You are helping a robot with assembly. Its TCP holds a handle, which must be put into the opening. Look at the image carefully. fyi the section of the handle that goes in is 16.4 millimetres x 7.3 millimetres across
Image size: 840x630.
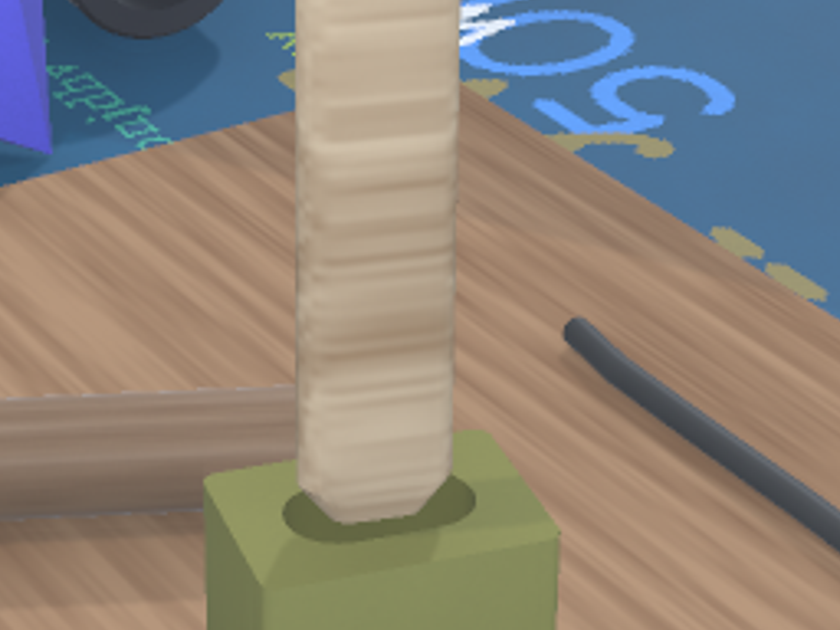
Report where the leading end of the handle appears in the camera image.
(374, 510)
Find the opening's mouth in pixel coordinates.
(379, 506)
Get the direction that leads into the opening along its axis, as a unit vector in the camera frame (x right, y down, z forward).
[0.00, 0.88, 0.47]
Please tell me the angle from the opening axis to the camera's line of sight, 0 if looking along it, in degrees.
58 degrees
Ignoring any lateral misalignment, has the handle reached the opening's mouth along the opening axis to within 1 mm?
Yes
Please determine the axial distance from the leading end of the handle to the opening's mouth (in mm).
1 mm
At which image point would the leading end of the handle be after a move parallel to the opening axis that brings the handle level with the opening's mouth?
(374, 514)
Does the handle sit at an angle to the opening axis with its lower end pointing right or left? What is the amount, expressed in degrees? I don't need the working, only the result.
0 degrees
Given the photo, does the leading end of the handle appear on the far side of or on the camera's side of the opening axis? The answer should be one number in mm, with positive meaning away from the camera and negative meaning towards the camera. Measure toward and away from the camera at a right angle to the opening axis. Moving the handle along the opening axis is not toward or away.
-2
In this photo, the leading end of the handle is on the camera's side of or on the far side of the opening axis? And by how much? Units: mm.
Camera's side, 2 mm
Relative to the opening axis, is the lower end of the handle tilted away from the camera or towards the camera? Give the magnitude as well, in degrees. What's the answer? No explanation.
Towards, 7 degrees
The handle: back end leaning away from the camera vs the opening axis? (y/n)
Yes
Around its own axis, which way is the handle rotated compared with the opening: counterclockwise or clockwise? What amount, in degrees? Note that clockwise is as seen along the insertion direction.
0 degrees
